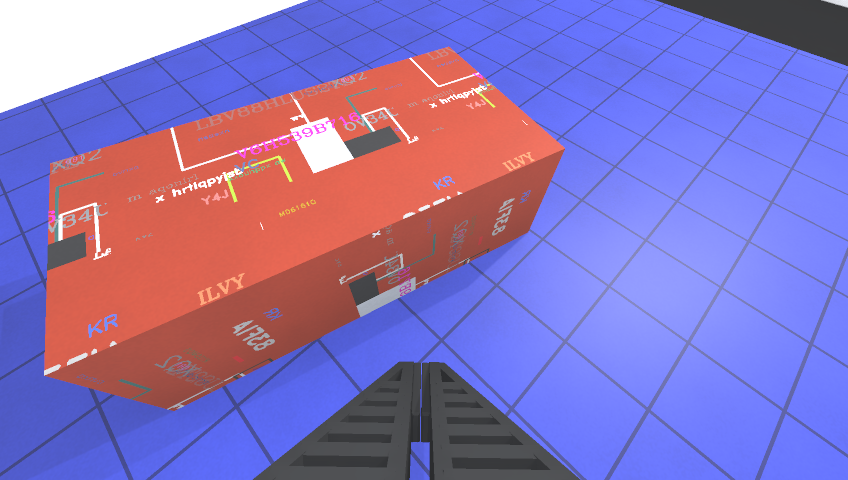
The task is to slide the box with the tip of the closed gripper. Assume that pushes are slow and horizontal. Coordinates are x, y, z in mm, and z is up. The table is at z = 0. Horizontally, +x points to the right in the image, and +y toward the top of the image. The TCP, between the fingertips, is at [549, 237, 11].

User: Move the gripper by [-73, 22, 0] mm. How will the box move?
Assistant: It slides, and turns clockwise by about 20° (seen from above).
